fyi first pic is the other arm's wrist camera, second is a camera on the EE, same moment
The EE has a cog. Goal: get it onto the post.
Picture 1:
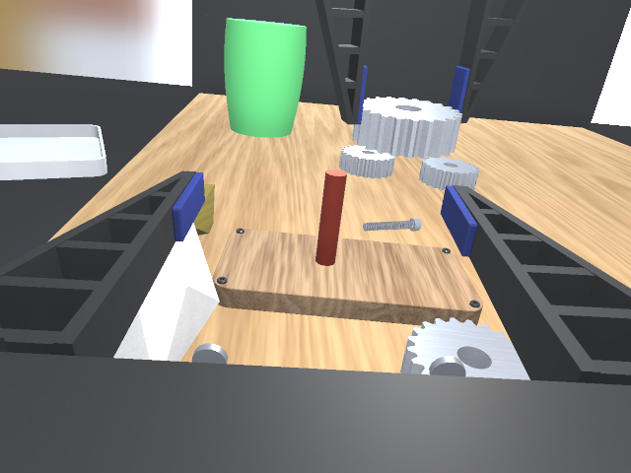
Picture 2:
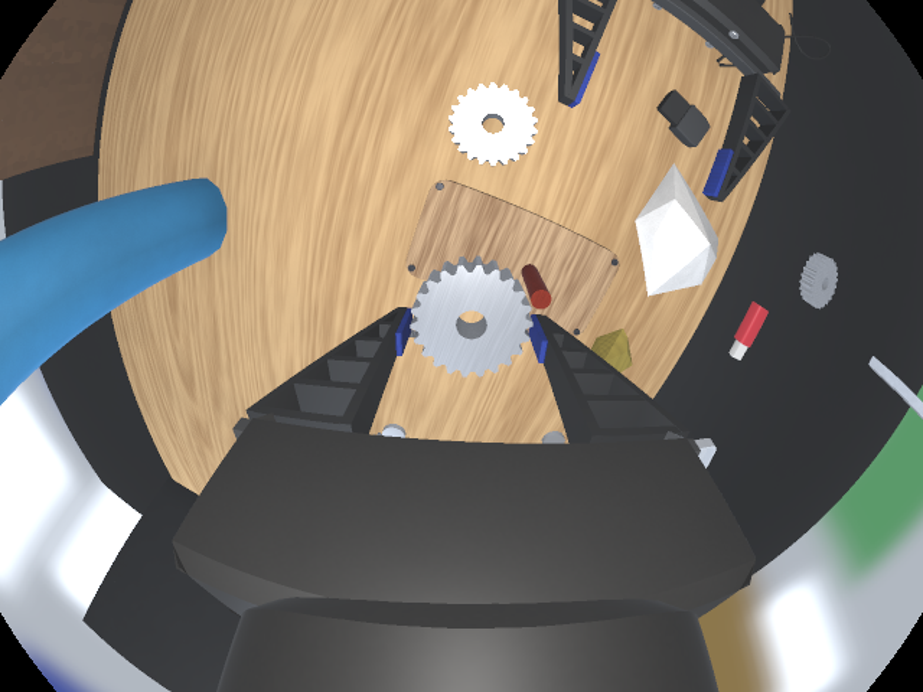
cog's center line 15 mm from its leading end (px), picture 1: [407, 113]
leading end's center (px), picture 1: [402, 142]

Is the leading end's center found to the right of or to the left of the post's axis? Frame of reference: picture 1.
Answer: right
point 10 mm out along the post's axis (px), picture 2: [544, 307]
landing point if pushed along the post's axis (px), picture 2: [472, 298]
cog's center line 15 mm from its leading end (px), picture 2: [471, 322]
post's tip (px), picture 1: [336, 172]
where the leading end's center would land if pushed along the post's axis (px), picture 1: [397, 171]
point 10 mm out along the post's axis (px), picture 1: [338, 153]

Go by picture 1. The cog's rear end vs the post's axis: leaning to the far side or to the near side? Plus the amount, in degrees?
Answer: near side, 2 degrees
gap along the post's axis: 15.8 mm
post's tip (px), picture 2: [541, 299]
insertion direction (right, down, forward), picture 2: [0.07, -0.49, 0.87]
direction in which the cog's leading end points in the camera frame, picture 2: [0.03, -0.47, 0.88]
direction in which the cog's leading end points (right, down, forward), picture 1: [-0.06, 0.89, 0.45]

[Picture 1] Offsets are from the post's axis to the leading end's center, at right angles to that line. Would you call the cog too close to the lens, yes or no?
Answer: No

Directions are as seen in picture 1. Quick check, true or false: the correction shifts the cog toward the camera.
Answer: True
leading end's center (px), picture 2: [471, 310]
